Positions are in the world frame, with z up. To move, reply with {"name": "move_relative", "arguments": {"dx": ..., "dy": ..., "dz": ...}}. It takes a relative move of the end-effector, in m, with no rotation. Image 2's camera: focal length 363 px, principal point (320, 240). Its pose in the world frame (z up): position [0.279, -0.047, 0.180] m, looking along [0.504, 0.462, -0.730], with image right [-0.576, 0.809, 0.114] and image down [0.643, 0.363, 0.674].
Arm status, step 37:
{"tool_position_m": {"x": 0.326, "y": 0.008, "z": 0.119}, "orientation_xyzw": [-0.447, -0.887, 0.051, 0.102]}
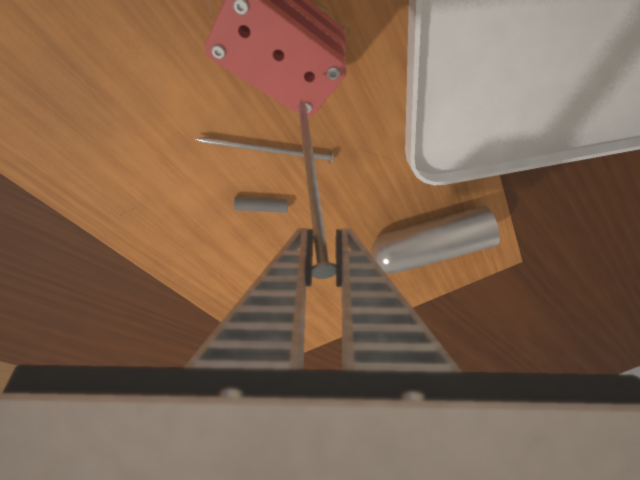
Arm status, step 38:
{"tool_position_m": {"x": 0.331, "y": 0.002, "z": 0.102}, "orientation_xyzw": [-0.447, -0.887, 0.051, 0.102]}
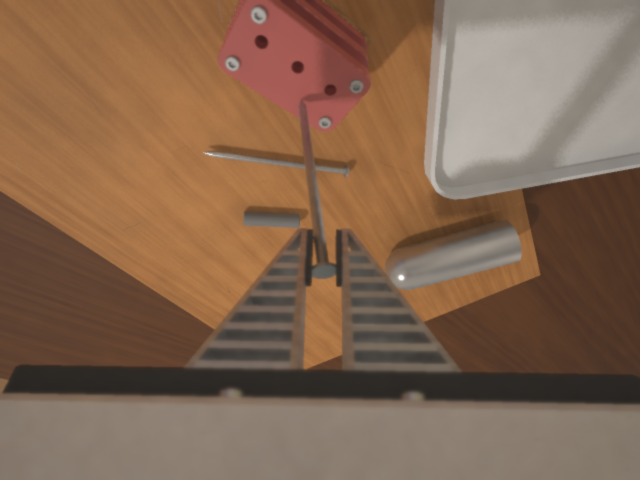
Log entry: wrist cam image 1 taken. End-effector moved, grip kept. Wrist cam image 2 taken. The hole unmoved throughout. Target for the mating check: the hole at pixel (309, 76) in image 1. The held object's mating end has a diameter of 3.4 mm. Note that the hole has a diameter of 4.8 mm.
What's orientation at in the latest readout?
[-0.447, -0.887, 0.051, 0.102]
